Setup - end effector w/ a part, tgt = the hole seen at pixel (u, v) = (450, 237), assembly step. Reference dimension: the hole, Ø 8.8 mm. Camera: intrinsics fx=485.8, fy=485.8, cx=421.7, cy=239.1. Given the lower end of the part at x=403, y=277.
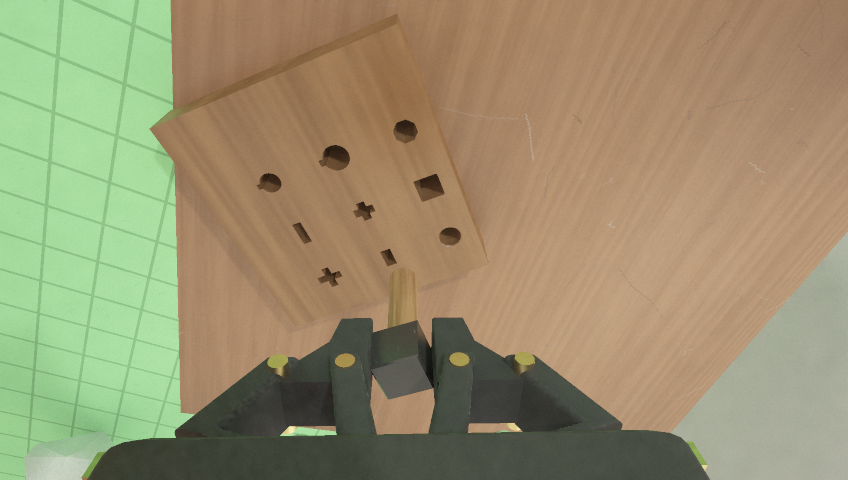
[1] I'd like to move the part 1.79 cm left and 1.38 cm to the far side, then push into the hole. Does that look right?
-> Not yet. That move goes the wrong way. Shift the part 1.79 cm right and 1.38 cm to the far side. Then guide it straight in.
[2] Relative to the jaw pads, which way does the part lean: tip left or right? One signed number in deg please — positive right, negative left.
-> 0
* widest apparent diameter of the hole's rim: 22 px
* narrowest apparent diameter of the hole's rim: 18 px
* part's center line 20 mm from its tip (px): x=402, y=321
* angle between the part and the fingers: 6°
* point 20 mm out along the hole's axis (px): x=454, y=266
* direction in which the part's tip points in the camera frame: [-0.03, -0.55, 0.83]
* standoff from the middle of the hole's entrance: 4.14 cm
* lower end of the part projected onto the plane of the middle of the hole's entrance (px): x=402, y=211
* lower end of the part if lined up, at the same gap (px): x=460, y=305
